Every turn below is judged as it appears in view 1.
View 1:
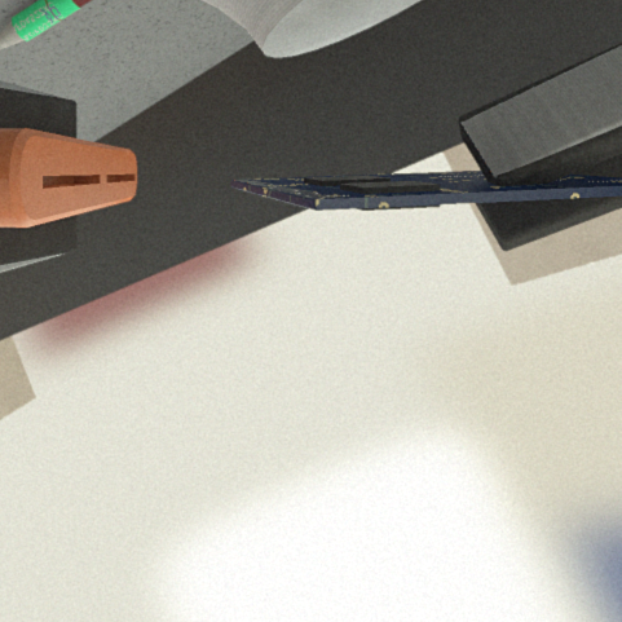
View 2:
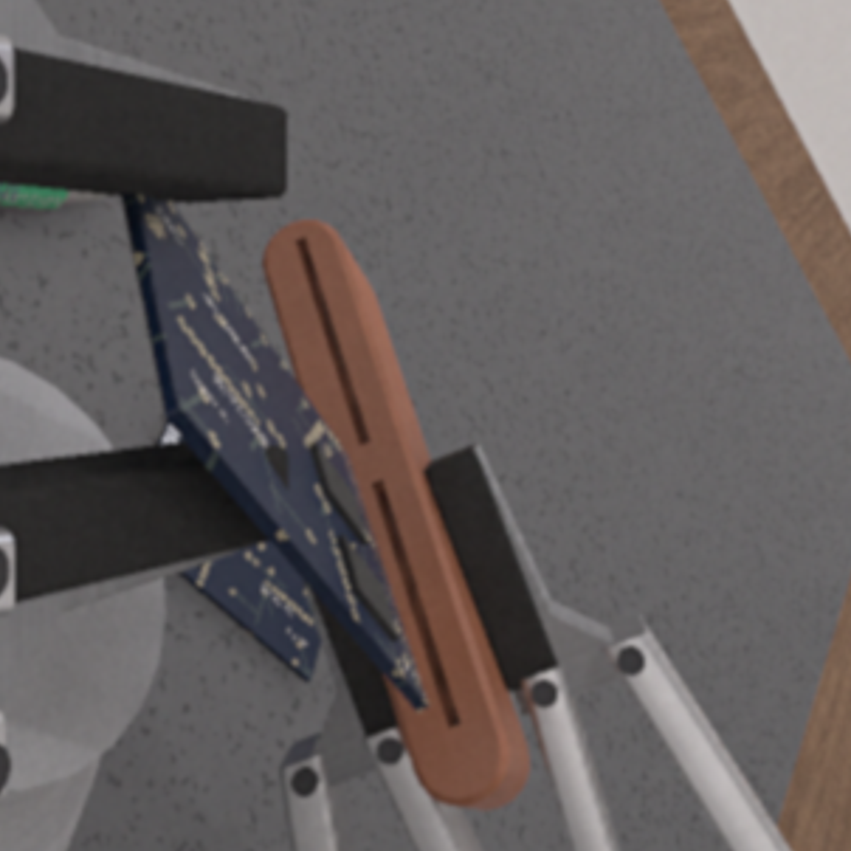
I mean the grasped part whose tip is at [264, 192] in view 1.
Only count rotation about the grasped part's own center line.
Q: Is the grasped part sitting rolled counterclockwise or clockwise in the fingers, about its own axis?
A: Clockwise
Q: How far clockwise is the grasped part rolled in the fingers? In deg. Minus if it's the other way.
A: 32
